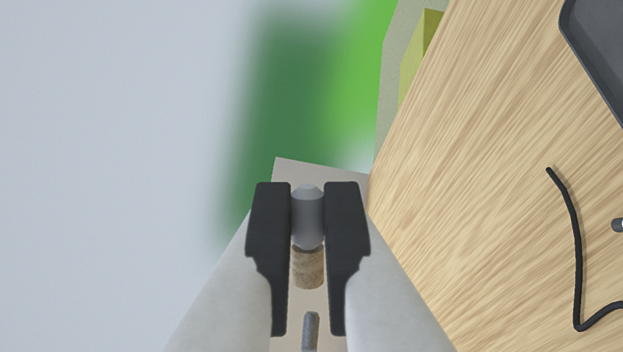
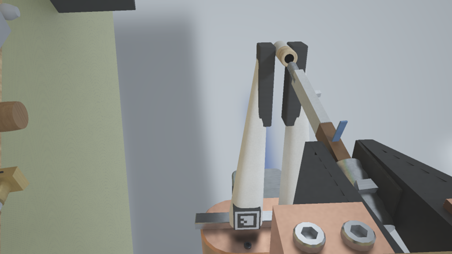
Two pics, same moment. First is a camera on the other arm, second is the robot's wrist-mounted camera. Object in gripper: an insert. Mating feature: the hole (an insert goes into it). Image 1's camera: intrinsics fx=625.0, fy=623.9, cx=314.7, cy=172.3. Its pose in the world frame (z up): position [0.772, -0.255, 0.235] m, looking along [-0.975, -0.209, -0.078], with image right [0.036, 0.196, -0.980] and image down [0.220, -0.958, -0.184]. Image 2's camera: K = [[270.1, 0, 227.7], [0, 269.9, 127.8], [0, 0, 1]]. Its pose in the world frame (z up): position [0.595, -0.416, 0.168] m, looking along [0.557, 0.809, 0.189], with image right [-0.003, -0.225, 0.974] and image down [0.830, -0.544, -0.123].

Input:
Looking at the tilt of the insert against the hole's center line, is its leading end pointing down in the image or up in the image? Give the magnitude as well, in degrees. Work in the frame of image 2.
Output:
19.2 degrees up
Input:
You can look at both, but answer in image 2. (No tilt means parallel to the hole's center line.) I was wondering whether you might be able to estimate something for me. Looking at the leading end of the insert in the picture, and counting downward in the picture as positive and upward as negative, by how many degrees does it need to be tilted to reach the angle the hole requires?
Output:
+19.2°
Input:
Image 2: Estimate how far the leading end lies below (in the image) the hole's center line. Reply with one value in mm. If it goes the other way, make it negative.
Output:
0.5
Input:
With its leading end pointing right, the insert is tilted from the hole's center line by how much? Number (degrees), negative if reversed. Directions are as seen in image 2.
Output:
-6.2
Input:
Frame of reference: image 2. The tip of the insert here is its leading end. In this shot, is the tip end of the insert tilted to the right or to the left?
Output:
It's tilted to the left.
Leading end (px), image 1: [312, 312]
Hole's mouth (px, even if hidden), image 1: [308, 282]
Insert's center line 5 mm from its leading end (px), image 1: [310, 333]
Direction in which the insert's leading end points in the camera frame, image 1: [0.09, -1.00, 0.02]
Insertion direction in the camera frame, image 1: [0.00, -0.95, -0.32]
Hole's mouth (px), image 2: [289, 58]
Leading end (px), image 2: [290, 64]
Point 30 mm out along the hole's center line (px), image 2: [309, 80]
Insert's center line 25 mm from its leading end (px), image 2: [311, 105]
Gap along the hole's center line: 7.7 mm
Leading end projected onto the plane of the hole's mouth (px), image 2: [286, 59]
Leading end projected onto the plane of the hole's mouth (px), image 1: [312, 283]
